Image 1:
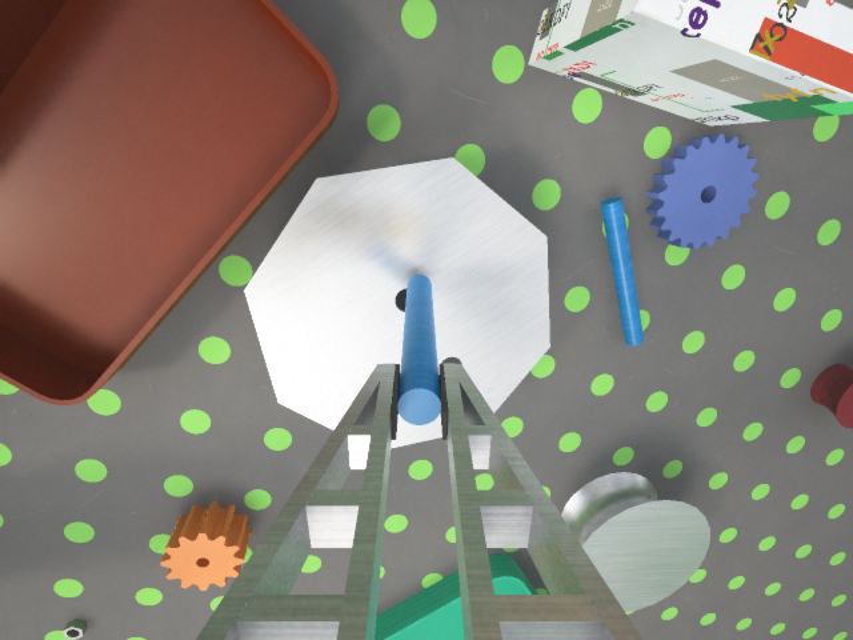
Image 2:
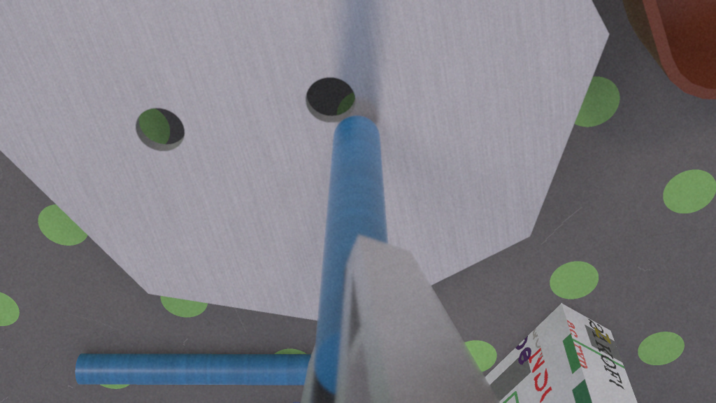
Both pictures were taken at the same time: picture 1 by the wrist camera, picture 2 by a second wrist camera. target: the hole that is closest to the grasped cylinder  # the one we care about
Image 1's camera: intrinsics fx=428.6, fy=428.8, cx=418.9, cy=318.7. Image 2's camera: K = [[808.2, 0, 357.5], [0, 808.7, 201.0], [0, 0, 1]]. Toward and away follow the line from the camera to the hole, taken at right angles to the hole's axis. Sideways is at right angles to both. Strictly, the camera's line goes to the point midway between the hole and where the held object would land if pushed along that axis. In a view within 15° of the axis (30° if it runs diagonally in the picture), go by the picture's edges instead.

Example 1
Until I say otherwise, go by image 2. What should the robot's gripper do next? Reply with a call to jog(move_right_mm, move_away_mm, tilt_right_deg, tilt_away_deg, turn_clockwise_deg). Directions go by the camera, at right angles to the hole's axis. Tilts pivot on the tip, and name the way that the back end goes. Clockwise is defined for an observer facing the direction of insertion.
jog(-5.9, -5.9, 0, 10, 0)
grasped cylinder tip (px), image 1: (419, 286)
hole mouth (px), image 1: (407, 300)
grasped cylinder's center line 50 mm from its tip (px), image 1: (419, 343)
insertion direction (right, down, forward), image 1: [-0.16, -0.35, 0.92]
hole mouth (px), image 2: (330, 100)
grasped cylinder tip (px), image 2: (356, 137)
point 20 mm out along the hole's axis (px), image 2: (326, 146)
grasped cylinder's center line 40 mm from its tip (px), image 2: (356, 217)
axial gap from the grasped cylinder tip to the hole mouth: 5 mm
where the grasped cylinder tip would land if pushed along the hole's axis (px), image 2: (356, 126)
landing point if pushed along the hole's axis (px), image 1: (417, 282)
